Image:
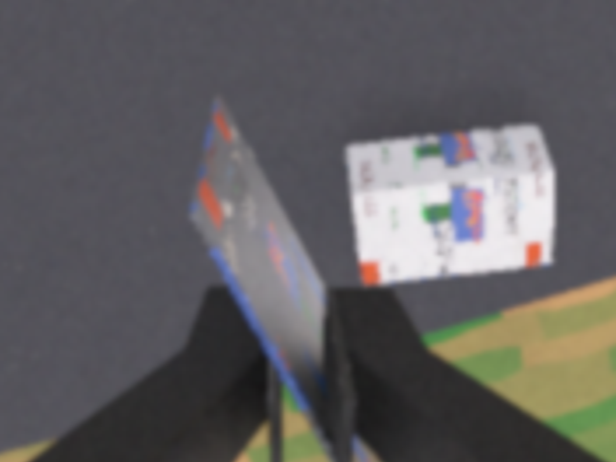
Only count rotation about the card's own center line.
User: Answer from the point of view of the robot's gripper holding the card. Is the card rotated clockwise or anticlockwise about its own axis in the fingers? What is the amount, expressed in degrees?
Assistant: 28° anticlockwise
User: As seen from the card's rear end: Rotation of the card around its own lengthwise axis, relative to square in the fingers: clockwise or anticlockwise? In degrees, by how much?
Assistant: 28° anticlockwise
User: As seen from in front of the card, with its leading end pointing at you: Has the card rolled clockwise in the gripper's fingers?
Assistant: Yes
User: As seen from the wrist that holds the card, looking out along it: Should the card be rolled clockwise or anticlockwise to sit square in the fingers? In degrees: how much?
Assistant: 28° clockwise
